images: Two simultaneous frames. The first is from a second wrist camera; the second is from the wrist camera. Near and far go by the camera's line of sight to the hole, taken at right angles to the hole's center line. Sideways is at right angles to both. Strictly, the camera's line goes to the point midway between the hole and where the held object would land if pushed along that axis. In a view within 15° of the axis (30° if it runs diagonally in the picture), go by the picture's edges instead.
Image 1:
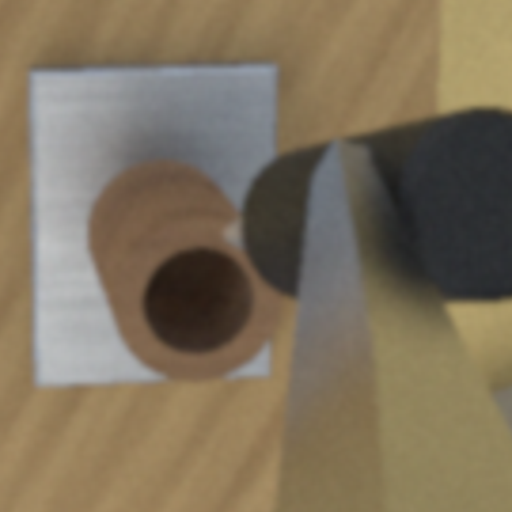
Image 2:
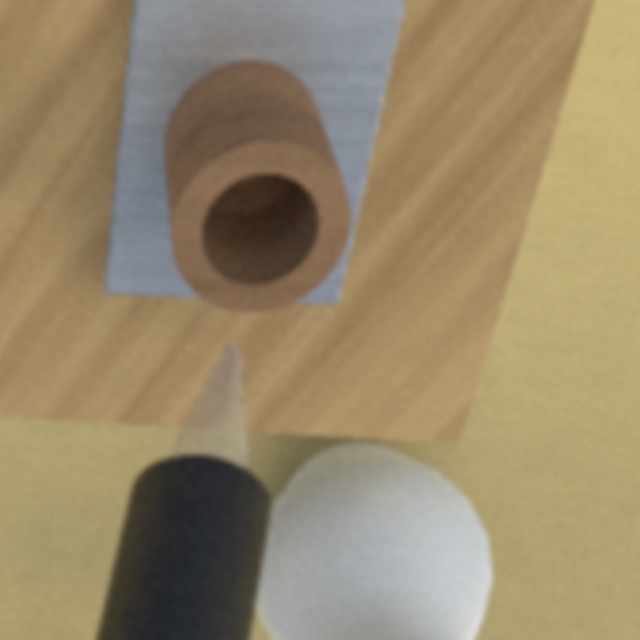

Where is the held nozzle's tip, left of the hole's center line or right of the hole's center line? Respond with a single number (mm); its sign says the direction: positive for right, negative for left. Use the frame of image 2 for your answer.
-6.3

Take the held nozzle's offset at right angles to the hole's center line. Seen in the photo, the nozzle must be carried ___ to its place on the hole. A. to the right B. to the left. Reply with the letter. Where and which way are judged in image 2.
A

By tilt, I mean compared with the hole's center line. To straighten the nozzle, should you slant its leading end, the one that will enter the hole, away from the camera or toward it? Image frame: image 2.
away

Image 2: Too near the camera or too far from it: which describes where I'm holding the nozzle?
Too far from it.

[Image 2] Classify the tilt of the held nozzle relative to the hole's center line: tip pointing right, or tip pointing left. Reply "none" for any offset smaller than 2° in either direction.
Right

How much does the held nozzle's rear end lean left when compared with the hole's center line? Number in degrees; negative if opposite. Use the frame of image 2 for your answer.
14

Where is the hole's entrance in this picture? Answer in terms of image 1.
(198, 301)

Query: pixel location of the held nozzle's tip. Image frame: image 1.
(233, 234)

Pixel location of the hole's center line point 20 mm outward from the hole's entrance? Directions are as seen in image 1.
(225, 351)

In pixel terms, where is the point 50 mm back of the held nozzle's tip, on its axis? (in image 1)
(404, 214)

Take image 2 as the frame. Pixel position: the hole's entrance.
(259, 230)

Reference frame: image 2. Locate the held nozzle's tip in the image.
(230, 351)

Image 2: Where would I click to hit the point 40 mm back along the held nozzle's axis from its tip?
(182, 588)

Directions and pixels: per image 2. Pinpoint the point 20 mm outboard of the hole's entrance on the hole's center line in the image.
(273, 295)

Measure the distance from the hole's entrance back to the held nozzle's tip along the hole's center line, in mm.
10.5 mm

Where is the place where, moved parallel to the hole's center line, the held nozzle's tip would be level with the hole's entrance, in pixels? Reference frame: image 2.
(225, 316)

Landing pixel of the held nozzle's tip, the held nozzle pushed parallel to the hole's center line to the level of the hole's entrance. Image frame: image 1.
(218, 213)
